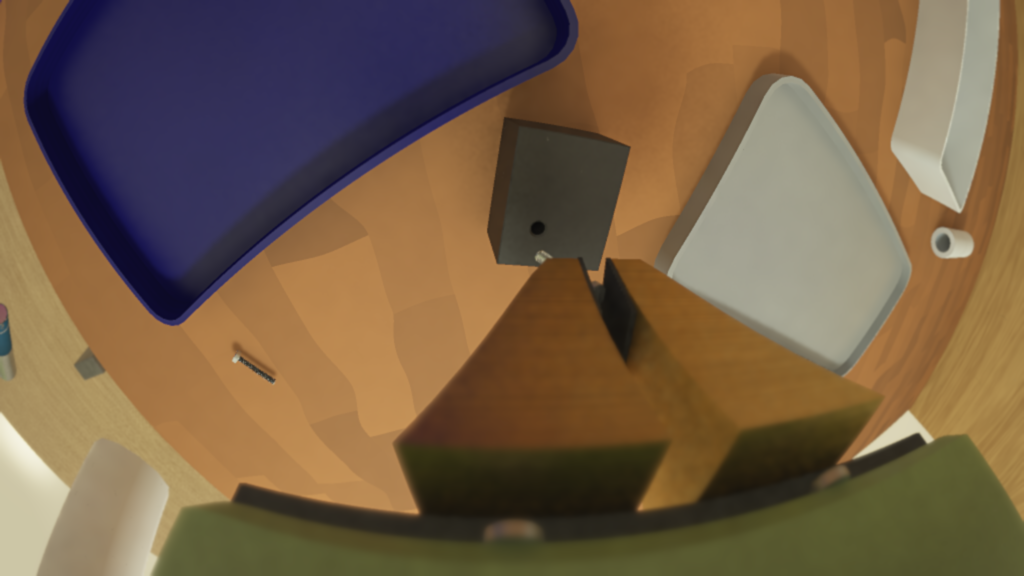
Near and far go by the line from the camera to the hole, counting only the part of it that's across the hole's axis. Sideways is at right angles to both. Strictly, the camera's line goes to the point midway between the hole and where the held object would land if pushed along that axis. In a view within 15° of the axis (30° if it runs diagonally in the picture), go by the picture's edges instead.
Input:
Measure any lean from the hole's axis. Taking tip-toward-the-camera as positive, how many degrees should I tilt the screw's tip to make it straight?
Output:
-12 degrees
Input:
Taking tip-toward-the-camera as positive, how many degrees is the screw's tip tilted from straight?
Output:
12 degrees
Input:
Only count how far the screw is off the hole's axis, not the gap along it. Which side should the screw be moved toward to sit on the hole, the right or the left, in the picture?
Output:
right
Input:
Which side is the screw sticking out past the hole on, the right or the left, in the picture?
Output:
left
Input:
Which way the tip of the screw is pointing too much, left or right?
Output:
It points too much to the left.
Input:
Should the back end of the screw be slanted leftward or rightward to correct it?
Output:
It should be slanted leftward.
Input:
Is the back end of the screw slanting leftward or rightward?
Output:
It slants rightward.
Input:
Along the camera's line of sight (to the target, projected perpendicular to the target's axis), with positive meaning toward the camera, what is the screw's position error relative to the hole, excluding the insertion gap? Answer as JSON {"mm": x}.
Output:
{"mm": -0.6}
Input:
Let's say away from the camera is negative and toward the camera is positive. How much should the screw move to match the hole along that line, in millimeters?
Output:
+0.6 mm
